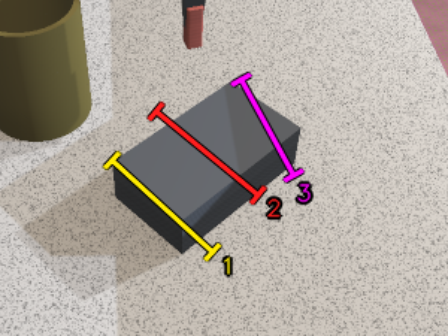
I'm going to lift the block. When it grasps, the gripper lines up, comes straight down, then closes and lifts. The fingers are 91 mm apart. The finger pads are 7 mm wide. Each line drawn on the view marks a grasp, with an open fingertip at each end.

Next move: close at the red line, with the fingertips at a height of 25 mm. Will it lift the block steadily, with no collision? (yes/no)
yes
